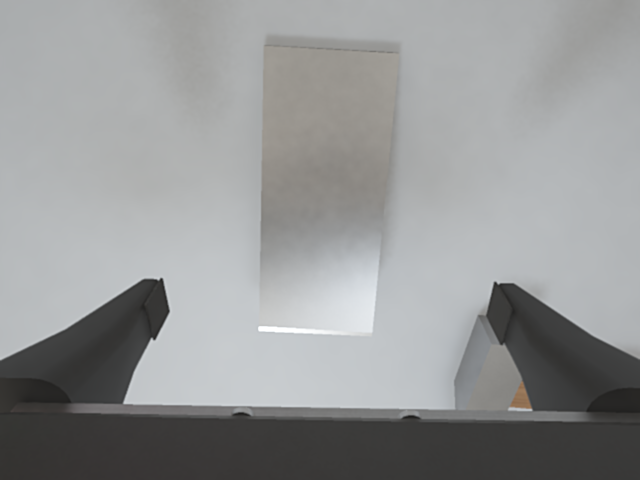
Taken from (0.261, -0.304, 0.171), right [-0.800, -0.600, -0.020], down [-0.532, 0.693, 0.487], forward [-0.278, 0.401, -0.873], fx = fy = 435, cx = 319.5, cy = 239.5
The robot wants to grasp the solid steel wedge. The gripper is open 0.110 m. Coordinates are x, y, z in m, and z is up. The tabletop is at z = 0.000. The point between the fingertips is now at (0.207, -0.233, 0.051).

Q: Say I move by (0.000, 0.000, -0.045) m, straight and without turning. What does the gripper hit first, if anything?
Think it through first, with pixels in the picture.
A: Path of the gripper's tip: (327, 296) to (327, 234)
Height above the table: 0.051 m to 0.006 m
Nothing is in the way.
Answer: Nothing

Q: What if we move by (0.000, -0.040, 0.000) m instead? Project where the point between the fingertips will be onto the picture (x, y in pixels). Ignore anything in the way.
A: (405, 213)

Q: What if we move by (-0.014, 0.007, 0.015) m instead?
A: (348, 359)
